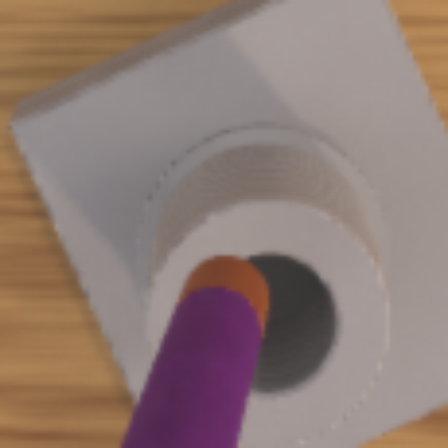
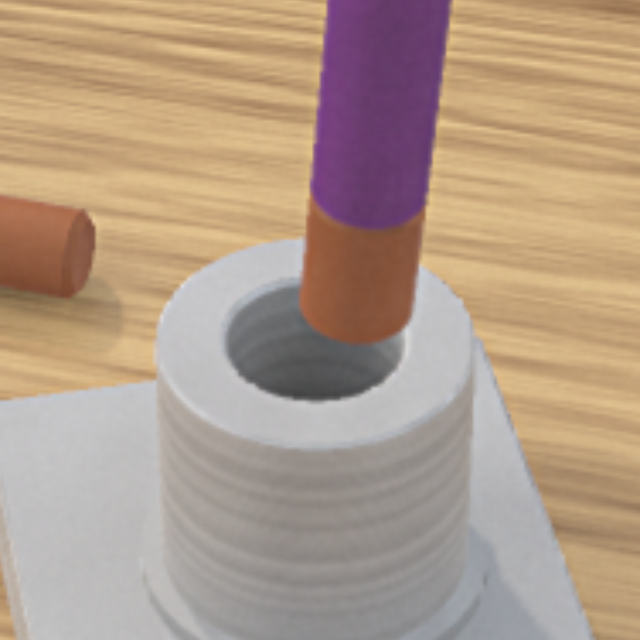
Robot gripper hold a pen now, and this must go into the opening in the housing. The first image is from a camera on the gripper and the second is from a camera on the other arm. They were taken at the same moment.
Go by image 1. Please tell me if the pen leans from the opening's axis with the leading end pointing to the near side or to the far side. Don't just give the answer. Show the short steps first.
If it were straight, the pen would be seen about 18° from end-on
It's seen about 15° from end-on
Its tail end leans 18 - 15 = 3° to the near side, so its leading end points to the far side
Final answer: Far side
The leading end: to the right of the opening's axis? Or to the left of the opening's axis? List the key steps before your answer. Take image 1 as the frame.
Leading end at (225, 297), opening at (267, 324)
Gap along the axis ≈ 9.4 mm
Pushed straight in, it lands at (225, 271)
Its miss has a component of 40.2 px left
Scale that way ≈ 8.46 px/mm
Offset = 40.2 / 8.46 = 4.8 mm
Final answer: Left
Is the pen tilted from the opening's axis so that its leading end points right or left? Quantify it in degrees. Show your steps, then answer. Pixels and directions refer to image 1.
Leading end at (225, 297)
30 mm back along its center line: (201, 376)
If it were straight, that would be at (226, 397)
The difference has a component of 23.8 px left
At about 10.02 px/mm, that's 23.8 / 10.02 = 2.4 mm
Its tail end leans asin(2.4 / 30) = 5° that way, so its leading end points right
Final answer: Right, 5°
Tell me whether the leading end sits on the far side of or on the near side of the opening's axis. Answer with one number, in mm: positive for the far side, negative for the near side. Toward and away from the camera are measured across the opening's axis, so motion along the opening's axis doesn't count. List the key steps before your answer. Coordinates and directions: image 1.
Image 1: leading end at (225, 297), opening at (267, 324)
Image 2: leading end at (355, 310), opening at (315, 337)
Let g be the gap along the axis, d the offset away from image 1's camera, and s the offset to the right in image 1
s ≈ -4.8 mm
In image 1 it looks -3.2 mm out along the axis: 0.32 g + 0.95 d + 0.03 s = -3.2
In image 2 it looks 2.3 mm out along the axis: 0.75 g + 0.65 d + 0.12 s = 2.3
Solving: g = 9.4 mm, d = -6.4 mm
Final answer: -6.4
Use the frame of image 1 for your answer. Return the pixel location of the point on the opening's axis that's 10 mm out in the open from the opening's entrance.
(269, 354)
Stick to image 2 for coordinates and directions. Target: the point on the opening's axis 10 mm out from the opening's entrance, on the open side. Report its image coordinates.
(315, 252)
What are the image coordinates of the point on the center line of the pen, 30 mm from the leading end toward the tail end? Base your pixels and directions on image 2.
(383, 54)
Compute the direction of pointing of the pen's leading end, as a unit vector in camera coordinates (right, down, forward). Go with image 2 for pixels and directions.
[0.00, 0.72, 0.69]
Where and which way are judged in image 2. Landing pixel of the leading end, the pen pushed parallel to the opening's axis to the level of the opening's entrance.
(354, 390)
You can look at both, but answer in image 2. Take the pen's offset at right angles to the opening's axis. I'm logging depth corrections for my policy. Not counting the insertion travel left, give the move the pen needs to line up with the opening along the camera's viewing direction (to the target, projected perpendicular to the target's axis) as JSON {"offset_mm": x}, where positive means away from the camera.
{"offset_mm": 7.1}
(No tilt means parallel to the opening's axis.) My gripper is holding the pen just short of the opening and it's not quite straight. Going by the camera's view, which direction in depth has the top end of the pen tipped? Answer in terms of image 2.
Toward the camera
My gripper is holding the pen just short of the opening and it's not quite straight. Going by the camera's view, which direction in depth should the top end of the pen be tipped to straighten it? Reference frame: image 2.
Away from the camera
